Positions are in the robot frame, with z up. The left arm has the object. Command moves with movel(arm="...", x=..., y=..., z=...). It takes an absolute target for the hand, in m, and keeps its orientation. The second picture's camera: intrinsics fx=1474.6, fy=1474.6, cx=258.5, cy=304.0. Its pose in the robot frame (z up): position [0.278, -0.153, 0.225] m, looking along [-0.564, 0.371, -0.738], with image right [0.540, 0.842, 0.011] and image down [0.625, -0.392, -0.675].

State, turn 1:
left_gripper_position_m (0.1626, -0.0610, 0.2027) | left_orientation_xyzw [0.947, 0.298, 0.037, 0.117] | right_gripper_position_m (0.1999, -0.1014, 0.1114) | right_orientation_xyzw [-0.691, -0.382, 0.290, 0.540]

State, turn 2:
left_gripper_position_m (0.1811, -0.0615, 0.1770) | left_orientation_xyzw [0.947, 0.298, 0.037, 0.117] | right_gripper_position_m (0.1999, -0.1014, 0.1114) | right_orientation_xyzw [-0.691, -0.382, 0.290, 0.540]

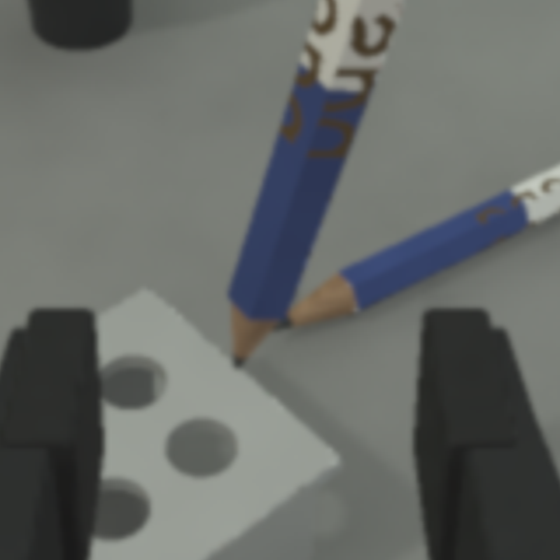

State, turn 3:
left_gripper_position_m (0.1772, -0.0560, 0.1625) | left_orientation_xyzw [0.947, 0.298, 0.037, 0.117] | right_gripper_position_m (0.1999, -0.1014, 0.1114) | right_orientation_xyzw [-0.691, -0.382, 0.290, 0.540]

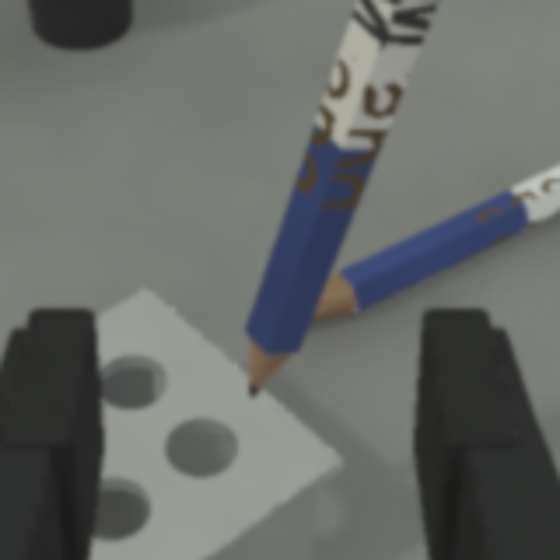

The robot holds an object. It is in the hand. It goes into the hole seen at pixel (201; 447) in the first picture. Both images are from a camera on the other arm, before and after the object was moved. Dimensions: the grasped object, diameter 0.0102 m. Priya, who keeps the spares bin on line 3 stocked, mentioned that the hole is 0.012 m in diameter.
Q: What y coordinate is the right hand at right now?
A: -0.1014
